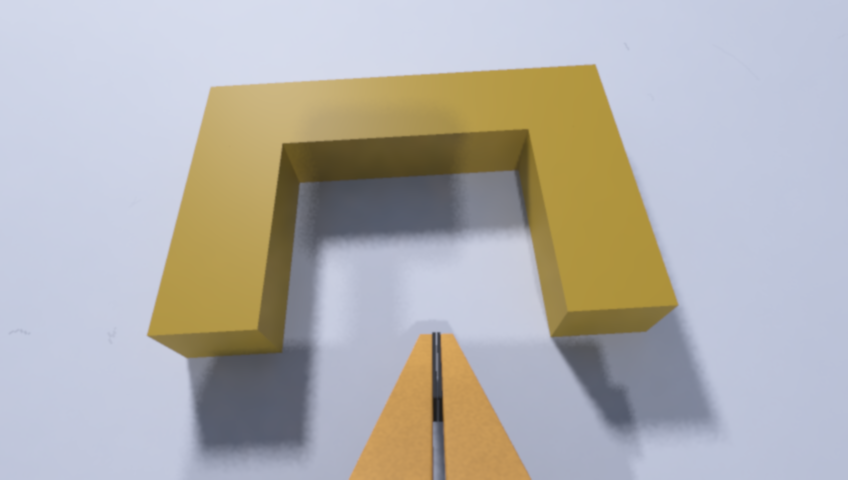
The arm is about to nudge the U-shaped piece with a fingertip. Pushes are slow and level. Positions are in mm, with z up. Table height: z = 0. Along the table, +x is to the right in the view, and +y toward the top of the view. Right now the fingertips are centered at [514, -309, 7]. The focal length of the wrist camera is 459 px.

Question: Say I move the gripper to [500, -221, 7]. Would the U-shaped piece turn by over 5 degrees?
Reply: No.
